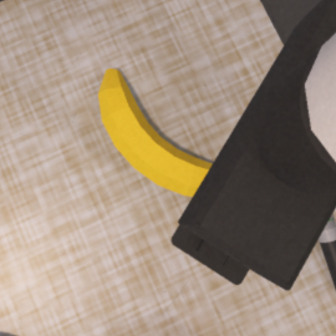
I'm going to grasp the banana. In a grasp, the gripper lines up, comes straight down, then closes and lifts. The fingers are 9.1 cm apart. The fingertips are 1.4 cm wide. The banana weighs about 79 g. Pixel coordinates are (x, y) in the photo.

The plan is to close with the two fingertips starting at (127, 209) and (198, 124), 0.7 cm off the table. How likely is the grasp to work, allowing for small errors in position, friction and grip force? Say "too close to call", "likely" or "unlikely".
likely
